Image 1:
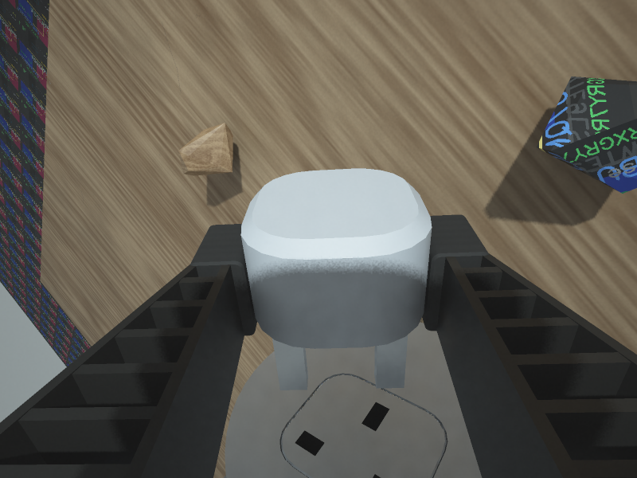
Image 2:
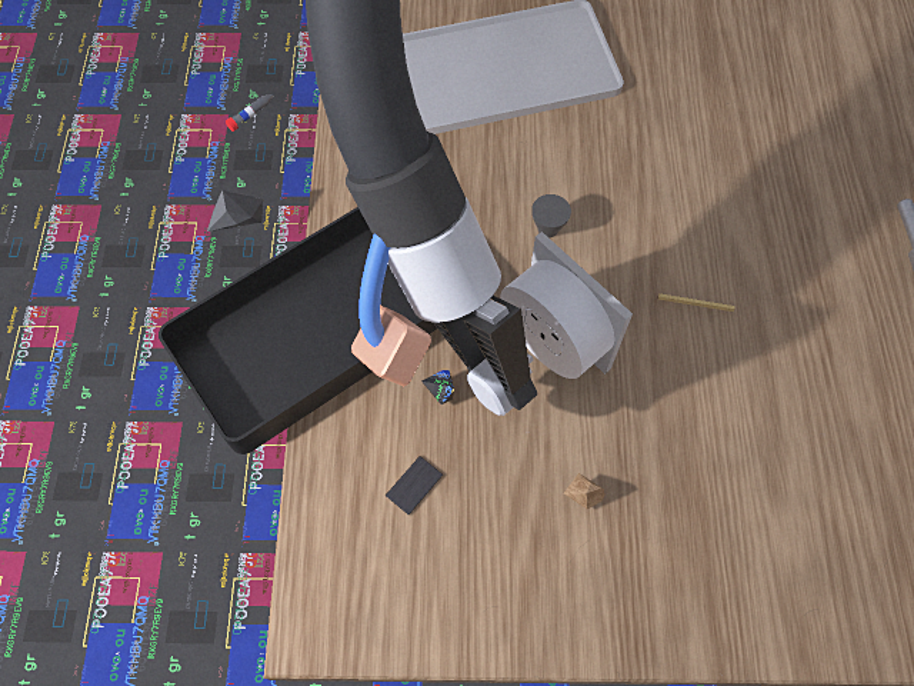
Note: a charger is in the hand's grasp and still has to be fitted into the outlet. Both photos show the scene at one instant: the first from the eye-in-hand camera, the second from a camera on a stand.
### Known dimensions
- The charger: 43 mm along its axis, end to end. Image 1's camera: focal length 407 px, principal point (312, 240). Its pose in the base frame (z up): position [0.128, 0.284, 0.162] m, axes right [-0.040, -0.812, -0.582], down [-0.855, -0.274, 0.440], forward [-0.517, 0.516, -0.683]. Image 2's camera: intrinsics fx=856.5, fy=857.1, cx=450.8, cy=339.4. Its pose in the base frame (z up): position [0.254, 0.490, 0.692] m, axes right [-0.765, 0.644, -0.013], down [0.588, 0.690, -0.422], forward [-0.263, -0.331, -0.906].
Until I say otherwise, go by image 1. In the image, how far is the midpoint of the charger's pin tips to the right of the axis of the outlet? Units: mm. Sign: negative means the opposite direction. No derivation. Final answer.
-5
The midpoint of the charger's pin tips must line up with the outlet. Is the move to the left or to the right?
right
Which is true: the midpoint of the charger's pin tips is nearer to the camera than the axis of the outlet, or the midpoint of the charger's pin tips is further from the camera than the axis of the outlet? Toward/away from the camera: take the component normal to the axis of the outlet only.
further
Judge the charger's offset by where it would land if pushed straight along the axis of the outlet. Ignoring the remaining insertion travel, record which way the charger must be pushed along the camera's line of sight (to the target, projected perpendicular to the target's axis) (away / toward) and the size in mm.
Toward, 5 mm
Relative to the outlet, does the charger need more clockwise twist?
Yes.
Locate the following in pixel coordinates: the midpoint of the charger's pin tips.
(340, 353)
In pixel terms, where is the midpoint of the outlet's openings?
(362, 436)
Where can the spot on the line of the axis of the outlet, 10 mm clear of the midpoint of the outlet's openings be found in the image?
(362, 412)
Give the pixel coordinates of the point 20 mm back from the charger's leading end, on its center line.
(337, 290)
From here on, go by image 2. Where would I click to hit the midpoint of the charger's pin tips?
(525, 360)
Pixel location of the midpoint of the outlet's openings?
(543, 332)
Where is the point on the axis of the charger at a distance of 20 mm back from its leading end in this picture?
(506, 377)
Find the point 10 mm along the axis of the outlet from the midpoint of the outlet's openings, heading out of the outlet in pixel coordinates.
(534, 340)
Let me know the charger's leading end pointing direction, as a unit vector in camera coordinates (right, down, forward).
[0.75, -0.61, 0.27]
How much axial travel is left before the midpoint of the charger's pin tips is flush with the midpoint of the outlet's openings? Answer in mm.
26 mm
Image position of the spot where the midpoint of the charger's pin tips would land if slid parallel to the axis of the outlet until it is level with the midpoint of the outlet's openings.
(550, 339)
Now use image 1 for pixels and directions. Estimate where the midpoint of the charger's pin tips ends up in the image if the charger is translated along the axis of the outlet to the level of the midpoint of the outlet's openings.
(342, 418)
